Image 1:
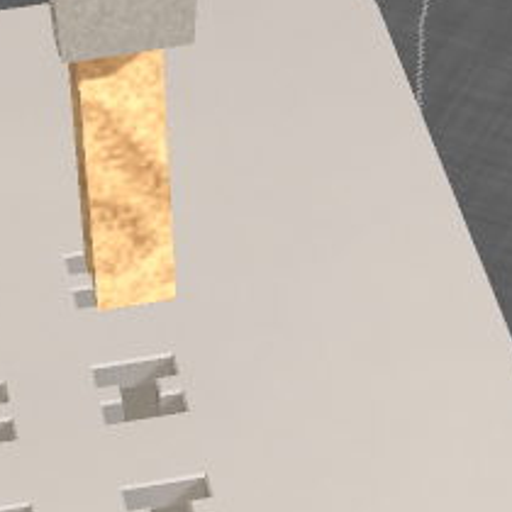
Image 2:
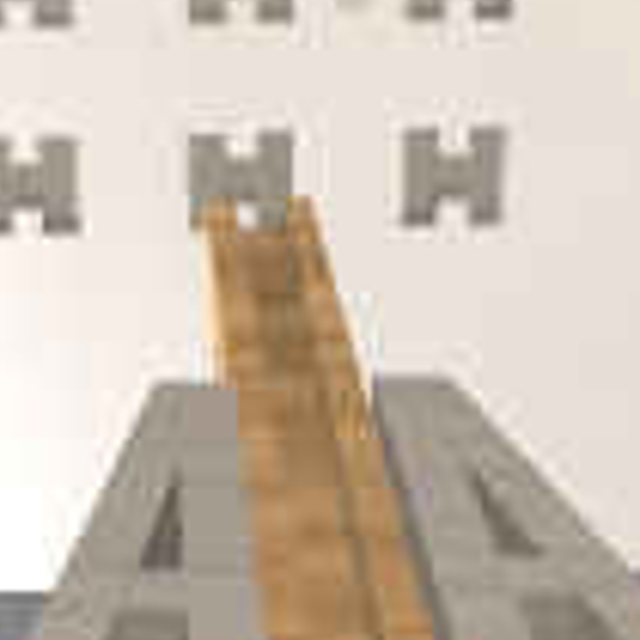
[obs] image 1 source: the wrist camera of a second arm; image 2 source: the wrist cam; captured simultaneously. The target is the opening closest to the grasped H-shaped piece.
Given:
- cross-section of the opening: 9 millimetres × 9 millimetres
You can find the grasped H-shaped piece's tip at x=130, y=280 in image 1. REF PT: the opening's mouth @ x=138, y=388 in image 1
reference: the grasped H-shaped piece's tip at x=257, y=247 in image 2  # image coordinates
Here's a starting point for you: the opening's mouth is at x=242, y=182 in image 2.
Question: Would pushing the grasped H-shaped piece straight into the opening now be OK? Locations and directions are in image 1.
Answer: Yes. It's lined up and straight, so slide it straight in.
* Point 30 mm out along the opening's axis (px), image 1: x=124, y=182
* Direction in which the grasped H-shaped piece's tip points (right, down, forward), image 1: [0.03, 0.69, 0.73]
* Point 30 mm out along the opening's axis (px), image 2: x=266, y=319
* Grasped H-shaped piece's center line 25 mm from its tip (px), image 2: x=283, y=384
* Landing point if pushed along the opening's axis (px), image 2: x=245, y=181
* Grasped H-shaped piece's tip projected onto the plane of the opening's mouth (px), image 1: x=137, y=386

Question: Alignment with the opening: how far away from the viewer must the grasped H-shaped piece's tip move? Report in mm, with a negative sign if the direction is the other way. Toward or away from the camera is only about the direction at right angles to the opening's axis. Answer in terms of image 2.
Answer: 0.0
